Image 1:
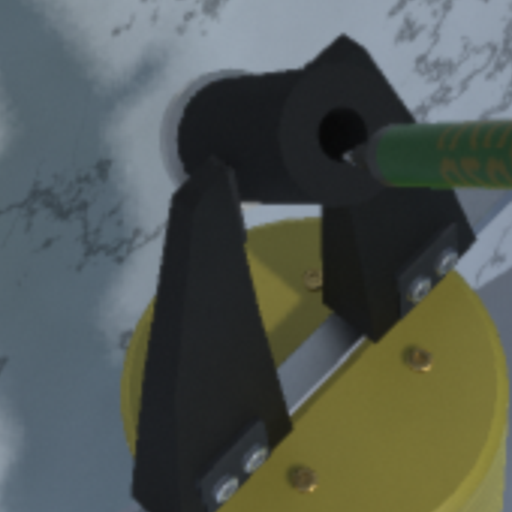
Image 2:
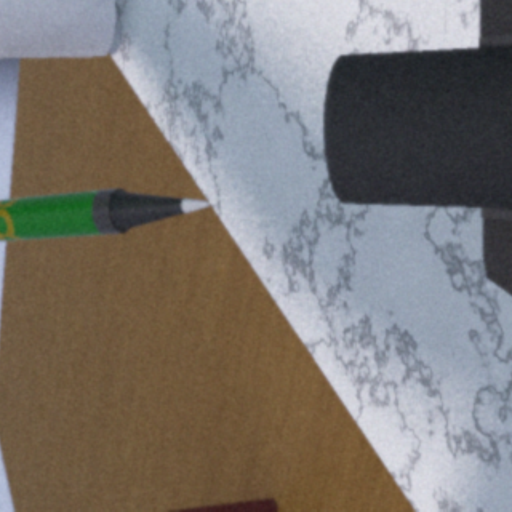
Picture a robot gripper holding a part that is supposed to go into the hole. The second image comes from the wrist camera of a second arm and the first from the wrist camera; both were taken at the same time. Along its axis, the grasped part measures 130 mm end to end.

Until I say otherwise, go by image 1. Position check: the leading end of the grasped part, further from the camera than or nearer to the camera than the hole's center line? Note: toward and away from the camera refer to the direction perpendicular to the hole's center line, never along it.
Nearer
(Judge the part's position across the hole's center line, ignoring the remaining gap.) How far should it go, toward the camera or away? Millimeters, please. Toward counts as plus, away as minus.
-12 mm
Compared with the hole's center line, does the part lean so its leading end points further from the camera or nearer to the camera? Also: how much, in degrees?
Further, 8°
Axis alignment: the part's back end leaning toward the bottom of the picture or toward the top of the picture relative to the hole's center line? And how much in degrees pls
0°
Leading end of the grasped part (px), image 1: (346, 156)
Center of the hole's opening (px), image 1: (342, 134)
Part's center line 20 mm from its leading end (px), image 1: (406, 155)
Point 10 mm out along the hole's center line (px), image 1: (376, 132)
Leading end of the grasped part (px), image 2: (208, 203)
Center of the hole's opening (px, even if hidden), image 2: (345, 129)
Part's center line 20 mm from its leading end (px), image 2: (104, 212)
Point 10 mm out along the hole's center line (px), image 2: (277, 129)
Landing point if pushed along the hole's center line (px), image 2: (356, 208)
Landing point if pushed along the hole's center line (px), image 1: (268, 158)
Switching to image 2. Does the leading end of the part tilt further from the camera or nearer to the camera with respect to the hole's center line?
Nearer
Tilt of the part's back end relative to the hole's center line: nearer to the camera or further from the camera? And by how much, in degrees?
Further, 5°
